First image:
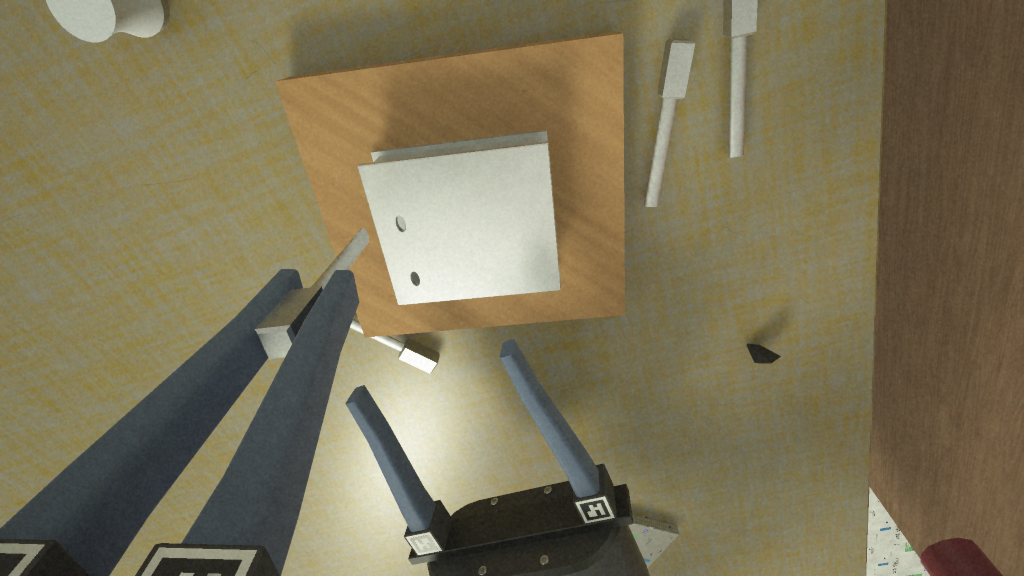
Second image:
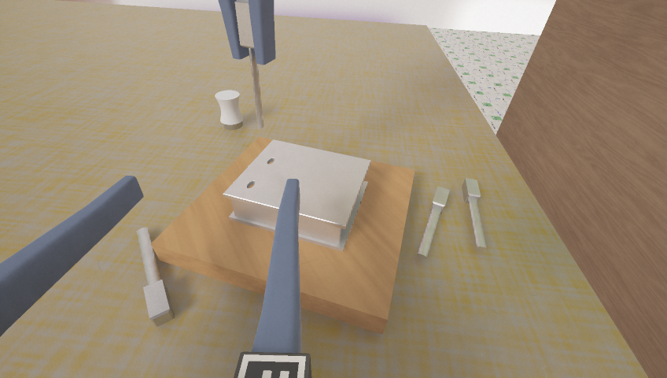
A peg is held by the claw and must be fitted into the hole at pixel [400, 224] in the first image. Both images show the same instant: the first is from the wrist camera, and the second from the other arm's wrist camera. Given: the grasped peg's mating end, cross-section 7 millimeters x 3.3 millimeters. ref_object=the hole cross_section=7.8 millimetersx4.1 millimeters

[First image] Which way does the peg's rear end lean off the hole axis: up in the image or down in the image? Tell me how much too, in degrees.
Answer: up, 2.5°

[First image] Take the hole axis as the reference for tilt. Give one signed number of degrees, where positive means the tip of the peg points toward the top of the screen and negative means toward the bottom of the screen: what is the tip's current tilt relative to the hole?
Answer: -2.5

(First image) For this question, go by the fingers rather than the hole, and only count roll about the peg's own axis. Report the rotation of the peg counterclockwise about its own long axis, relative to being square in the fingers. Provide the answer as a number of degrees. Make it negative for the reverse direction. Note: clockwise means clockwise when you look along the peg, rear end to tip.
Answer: +8.9

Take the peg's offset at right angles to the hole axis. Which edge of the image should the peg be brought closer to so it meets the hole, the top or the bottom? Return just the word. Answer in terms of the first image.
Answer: bottom

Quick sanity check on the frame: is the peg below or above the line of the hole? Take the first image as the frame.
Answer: Above
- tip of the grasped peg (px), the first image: [364, 235]
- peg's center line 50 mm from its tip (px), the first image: [314, 298]
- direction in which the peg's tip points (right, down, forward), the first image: [0.03, -0.48, 0.88]
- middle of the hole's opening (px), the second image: [270, 161]
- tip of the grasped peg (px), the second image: [260, 127]
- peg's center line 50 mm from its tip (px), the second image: [252, 49]
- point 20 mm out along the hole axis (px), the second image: [268, 136]
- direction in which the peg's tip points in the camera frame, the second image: [-0.06, 0.79, 0.61]
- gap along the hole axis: 22.6 mm
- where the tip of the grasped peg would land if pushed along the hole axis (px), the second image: [264, 154]
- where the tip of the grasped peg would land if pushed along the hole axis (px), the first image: [379, 214]

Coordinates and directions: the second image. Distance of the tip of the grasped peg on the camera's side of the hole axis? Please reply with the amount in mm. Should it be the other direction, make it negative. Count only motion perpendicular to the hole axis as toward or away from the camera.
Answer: -9.1

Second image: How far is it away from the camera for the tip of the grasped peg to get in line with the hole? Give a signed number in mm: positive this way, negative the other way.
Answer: -9.1
